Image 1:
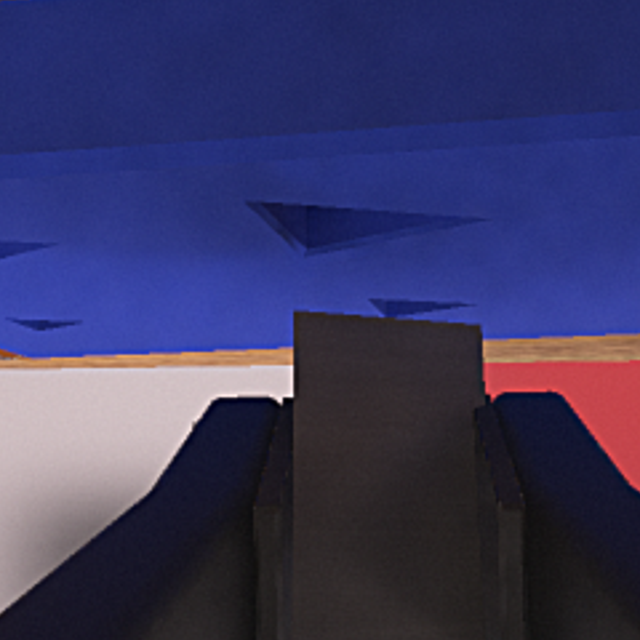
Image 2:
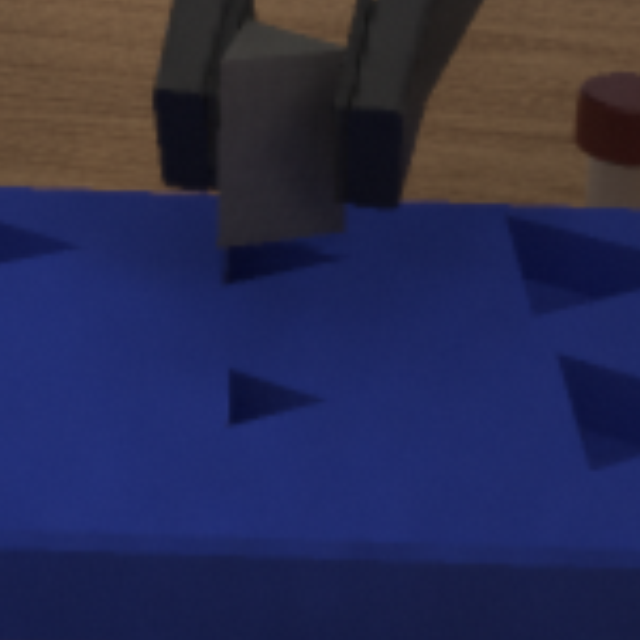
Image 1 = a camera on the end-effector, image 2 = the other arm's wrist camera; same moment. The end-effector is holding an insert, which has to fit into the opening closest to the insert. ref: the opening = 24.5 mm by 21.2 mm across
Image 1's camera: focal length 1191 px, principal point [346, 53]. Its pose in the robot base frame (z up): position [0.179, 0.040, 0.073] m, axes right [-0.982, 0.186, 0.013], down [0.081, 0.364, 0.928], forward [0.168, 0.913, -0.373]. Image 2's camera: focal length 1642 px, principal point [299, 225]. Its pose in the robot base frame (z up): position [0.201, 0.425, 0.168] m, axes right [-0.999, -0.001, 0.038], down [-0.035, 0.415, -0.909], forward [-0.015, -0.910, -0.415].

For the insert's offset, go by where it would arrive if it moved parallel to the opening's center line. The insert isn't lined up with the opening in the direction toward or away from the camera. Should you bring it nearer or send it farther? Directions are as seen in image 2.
Farther
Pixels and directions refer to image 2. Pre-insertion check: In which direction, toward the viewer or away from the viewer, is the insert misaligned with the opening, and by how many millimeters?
Toward the viewer, 7.8 mm
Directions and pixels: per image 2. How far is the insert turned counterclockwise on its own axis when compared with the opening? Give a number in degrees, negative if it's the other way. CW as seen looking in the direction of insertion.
-9
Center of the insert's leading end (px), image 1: [361, 326]
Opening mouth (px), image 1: [346, 227]
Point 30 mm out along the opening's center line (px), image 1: [350, 531]
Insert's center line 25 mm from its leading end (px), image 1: [365, 576]
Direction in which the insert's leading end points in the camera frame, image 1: [-0.01, -0.93, 0.37]
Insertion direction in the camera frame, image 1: [-0.01, -0.93, 0.37]
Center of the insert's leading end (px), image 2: [268, 224]
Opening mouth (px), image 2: [267, 253]
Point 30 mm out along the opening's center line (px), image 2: [272, 94]
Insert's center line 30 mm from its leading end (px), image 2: [273, 57]
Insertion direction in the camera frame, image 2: [-0.04, 0.91, 0.42]
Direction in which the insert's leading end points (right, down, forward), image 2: [-0.04, 0.91, 0.42]
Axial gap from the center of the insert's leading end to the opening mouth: 0.0092 m
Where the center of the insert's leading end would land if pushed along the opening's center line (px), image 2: [266, 273]
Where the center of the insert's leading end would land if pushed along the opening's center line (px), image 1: [359, 243]
